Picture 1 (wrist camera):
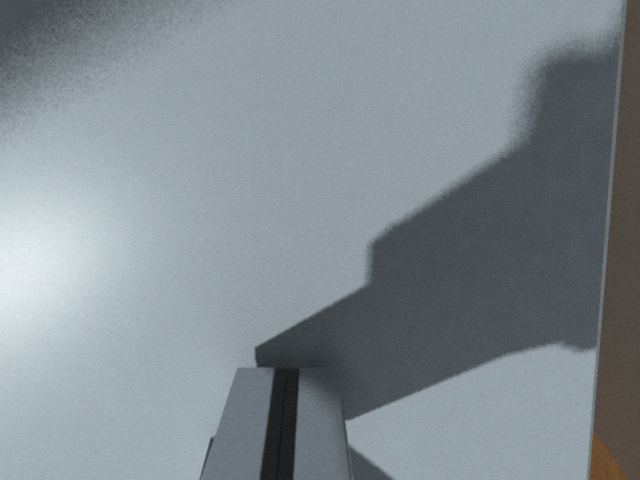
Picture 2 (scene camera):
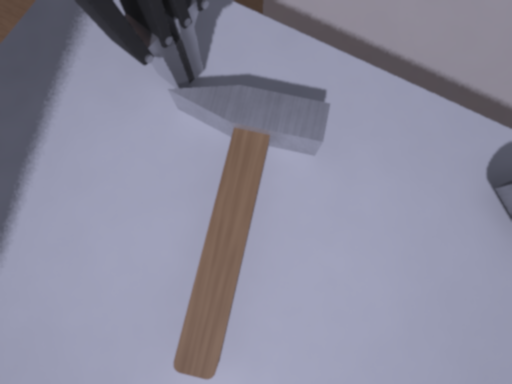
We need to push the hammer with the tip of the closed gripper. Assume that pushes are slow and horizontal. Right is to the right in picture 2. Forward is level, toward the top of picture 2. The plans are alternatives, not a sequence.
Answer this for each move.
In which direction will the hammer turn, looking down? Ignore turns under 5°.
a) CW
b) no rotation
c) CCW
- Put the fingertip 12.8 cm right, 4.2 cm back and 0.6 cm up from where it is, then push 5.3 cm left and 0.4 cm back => b
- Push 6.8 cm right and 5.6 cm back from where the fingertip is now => c
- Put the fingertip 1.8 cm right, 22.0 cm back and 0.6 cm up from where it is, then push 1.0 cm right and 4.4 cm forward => b
